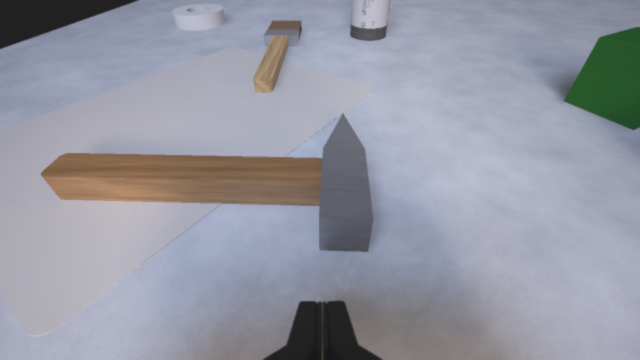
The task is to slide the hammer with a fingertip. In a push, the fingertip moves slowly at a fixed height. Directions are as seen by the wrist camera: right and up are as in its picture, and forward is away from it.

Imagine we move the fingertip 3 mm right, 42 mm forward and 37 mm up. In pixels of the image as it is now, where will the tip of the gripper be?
[326, 207]

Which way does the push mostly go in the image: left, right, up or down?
up

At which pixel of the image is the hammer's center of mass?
[327, 181]

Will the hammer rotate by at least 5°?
No.
